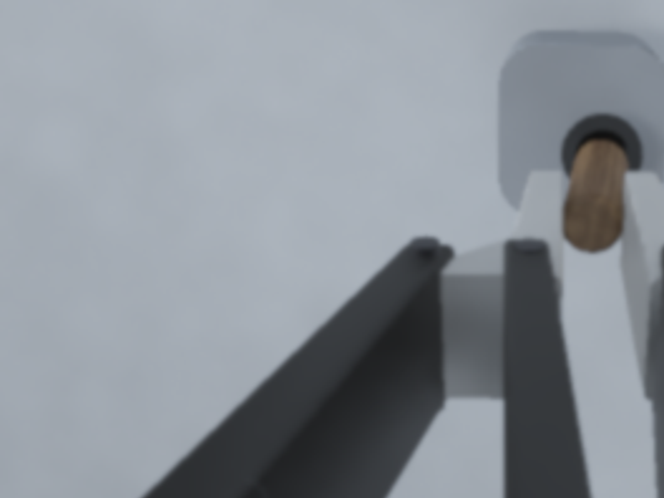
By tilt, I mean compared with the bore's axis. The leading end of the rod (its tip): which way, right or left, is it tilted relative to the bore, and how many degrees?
Right, 5°
